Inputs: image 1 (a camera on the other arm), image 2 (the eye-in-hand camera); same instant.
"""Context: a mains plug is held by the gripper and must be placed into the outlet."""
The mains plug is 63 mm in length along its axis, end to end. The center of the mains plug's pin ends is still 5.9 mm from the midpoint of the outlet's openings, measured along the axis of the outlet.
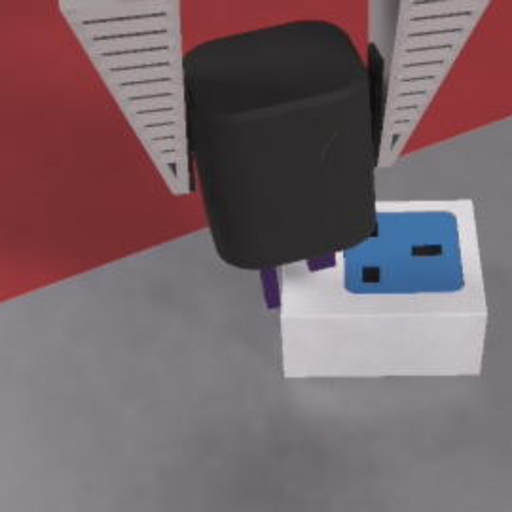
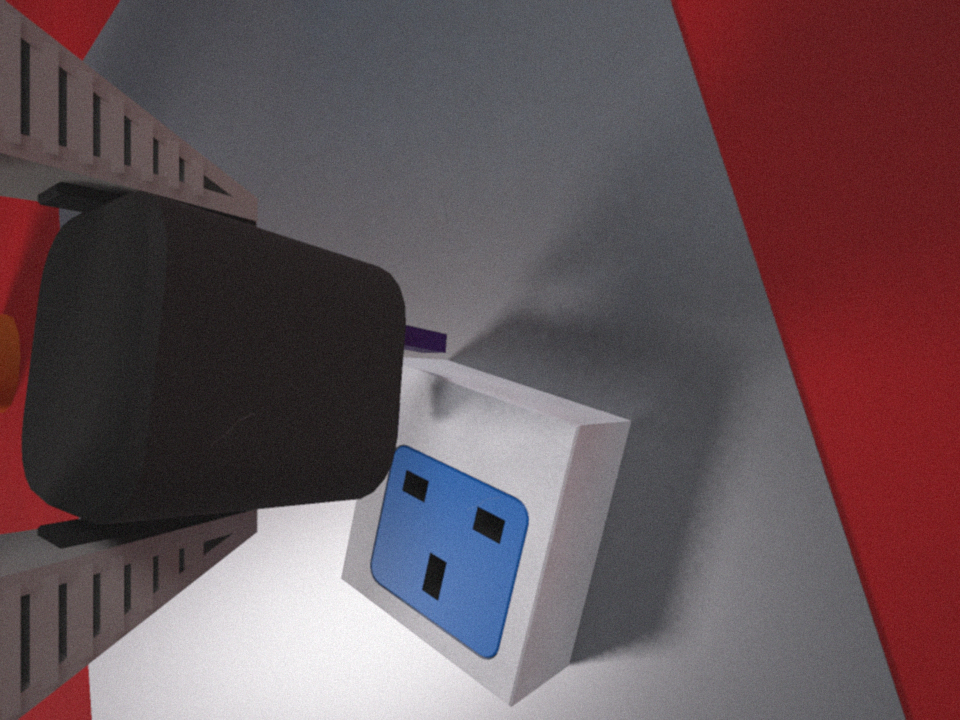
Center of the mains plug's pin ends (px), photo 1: (296, 272)
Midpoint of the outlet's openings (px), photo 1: (401, 250)
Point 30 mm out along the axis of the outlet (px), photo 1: (406, 162)
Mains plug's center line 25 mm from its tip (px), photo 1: (286, 197)
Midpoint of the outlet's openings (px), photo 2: (441, 544)
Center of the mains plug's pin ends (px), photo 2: (396, 387)
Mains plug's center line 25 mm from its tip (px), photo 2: (303, 377)
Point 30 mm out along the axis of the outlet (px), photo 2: (329, 578)
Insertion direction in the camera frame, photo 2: [0.62, 0.04, 0.78]
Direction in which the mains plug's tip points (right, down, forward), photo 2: [0.60, 0.10, 0.79]
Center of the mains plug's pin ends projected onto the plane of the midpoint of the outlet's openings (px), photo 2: (415, 387)
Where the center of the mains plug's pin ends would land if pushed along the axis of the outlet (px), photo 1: (297, 288)
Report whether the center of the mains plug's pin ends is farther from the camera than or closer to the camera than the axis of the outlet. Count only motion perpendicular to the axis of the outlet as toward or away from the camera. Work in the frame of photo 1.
Closer
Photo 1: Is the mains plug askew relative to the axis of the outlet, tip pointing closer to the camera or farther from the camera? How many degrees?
0°
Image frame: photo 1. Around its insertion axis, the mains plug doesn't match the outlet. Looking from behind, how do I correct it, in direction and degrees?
Clockwise by 14°
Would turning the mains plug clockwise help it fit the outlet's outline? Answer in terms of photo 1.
Yes.
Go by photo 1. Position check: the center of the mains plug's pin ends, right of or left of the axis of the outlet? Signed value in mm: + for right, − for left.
-31.1
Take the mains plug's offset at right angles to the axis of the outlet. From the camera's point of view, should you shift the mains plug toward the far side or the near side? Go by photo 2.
The near side
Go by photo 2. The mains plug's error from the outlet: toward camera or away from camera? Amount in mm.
Away from camera, 2.0 mm.
